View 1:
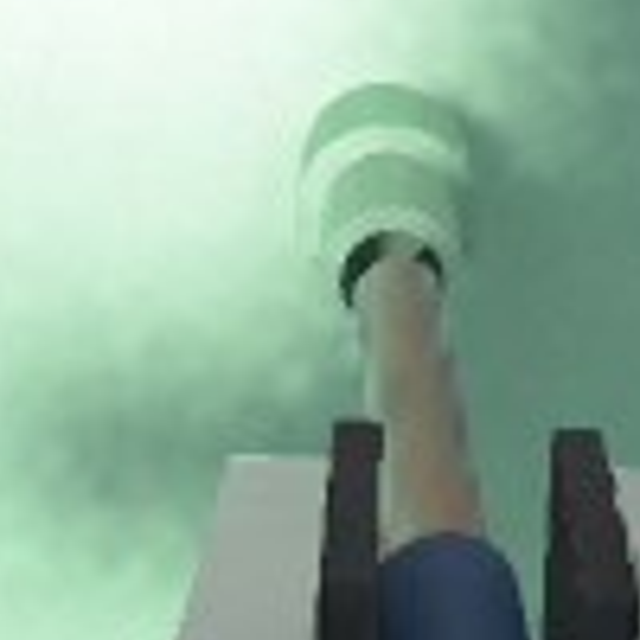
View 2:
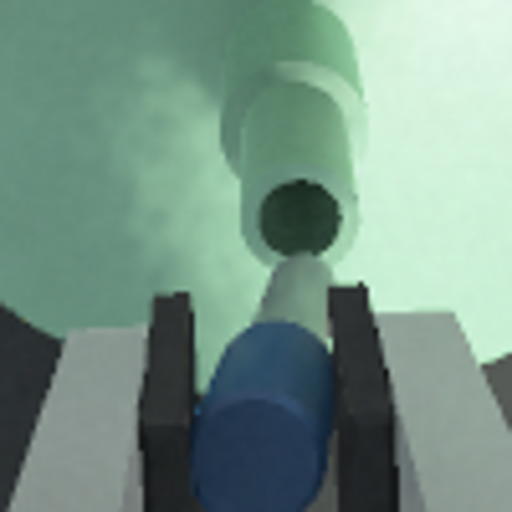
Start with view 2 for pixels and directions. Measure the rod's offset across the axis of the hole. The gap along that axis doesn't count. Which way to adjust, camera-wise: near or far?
Near.

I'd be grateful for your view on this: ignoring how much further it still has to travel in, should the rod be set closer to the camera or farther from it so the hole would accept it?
closer

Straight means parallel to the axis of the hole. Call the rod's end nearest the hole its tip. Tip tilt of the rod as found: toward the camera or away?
As found, the tip is tilted 12° away from the camera.

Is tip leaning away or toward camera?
away

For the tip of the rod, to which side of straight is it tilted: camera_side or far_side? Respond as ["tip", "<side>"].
["tip", "far_side"]

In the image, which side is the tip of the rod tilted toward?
Right

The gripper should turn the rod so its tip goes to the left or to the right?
So the tip goes to the left.
